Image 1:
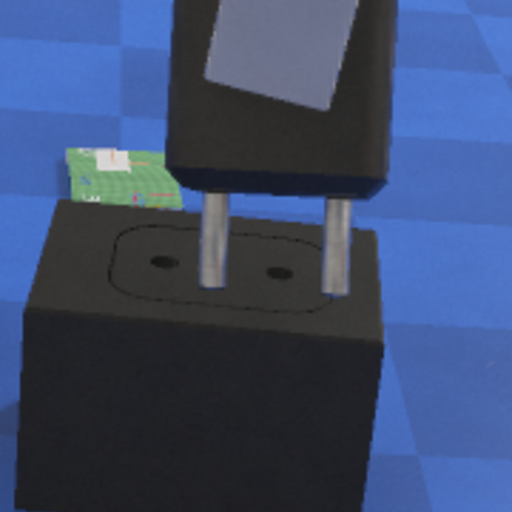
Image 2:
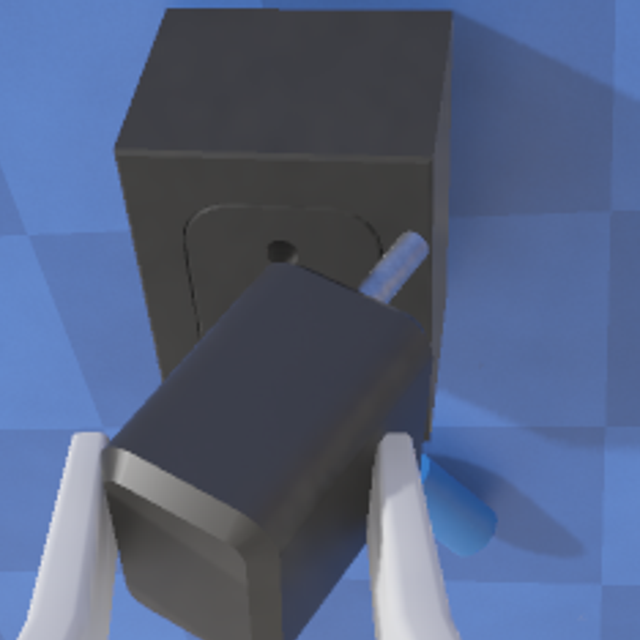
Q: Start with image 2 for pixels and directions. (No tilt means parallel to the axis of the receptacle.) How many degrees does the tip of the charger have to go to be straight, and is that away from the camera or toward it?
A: 7°, away from the camera
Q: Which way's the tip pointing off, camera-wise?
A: Toward the camera.
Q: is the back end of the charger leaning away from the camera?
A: yes
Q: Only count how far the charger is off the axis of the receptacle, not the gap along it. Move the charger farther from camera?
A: Yes
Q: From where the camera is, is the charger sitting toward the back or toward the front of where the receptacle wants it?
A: front
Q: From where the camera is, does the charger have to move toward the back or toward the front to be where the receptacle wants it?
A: back
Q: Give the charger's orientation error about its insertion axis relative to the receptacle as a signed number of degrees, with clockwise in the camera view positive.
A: 5°
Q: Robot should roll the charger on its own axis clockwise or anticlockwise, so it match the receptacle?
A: anticlockwise
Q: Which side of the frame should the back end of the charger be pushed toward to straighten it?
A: Right
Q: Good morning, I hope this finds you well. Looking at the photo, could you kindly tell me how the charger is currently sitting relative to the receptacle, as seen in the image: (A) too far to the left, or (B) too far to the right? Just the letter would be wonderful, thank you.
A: B
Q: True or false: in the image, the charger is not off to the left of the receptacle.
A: True
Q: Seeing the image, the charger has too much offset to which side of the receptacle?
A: The right
